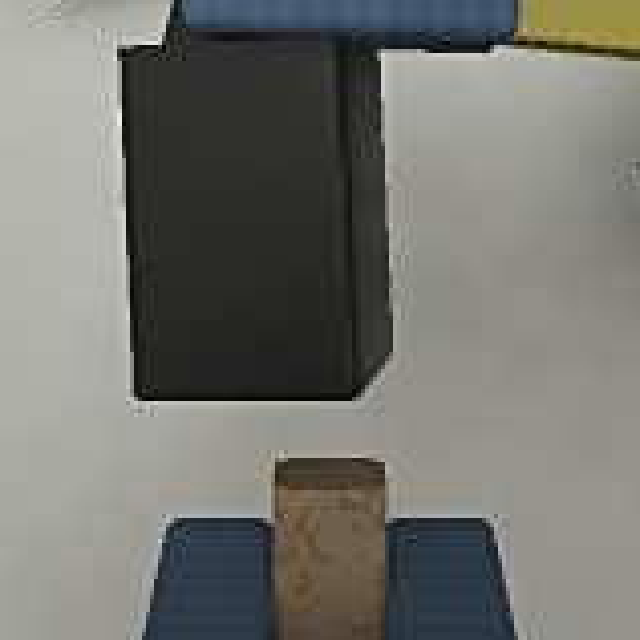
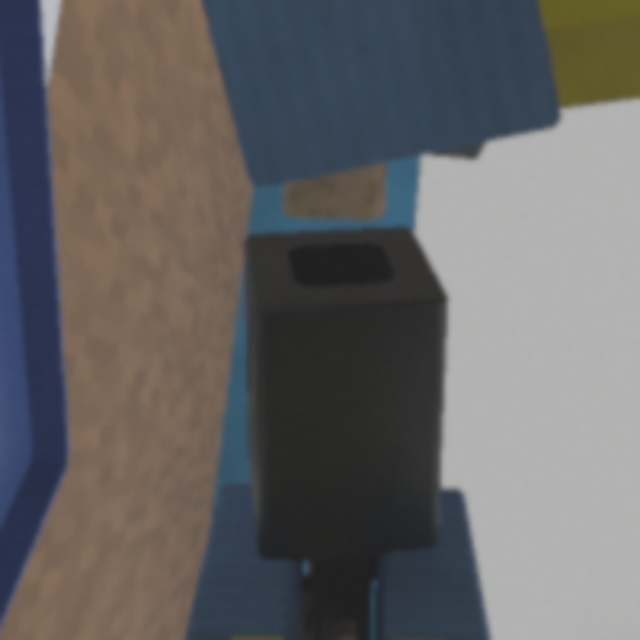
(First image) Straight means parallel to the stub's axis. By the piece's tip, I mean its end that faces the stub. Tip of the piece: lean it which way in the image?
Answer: Left

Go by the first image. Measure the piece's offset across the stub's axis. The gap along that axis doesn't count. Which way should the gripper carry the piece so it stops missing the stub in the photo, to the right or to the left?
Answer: It should carry it to the right.

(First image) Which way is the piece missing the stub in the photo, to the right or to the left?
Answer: It's missing it to the left.
